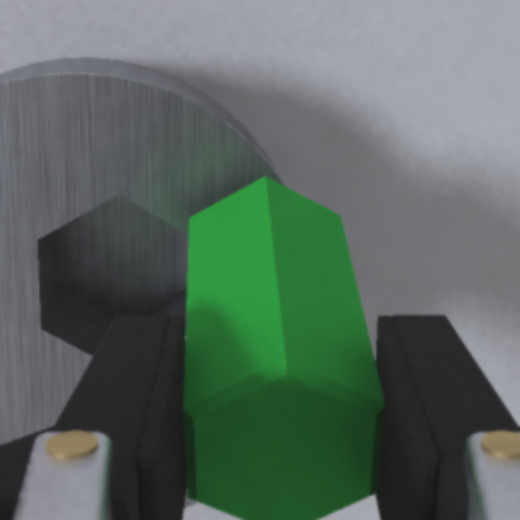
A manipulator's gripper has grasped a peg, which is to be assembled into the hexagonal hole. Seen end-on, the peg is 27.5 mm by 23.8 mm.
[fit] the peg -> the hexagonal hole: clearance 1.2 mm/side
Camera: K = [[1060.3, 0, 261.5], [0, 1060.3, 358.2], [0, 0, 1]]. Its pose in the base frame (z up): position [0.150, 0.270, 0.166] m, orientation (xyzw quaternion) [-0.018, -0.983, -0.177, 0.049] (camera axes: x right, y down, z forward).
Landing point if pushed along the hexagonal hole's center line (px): (261, 244)
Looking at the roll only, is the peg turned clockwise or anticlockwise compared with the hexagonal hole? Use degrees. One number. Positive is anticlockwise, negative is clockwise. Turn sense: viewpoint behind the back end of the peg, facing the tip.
2.8
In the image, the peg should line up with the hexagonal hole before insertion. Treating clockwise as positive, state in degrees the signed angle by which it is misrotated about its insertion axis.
-2.8°
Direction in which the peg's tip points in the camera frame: [-0.04, -0.56, 0.83]
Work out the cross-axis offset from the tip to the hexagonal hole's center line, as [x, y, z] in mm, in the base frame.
[23.7, 5.9, 0.0]
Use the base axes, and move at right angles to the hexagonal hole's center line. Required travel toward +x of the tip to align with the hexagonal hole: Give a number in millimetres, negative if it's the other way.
23.7
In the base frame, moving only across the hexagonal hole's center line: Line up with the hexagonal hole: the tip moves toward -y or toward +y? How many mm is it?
5.9 mm +y
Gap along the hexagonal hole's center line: 4.6 mm
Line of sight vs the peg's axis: 28.3°
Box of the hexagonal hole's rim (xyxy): [37, 200, 199, 365]
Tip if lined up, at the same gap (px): (119, 293)
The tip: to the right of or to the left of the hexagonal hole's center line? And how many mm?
24.2 mm right
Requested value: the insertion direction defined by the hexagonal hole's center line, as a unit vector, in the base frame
[0.00, 0.00, -1.00]
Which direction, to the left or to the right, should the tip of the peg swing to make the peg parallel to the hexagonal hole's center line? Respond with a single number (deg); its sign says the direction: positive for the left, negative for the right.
5.0
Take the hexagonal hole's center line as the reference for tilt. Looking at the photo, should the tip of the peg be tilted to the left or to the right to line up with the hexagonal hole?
To the left.
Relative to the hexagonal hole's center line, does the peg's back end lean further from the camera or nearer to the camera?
Further
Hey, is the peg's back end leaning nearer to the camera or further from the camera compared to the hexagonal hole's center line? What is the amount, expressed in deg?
13.1° further
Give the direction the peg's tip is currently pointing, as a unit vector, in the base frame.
[-0.06, -0.23, -0.97]
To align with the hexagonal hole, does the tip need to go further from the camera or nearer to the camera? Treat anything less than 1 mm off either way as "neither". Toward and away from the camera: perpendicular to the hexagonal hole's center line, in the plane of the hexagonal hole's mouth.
Further
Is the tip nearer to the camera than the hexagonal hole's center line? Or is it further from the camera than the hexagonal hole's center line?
Nearer
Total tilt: 14.0°
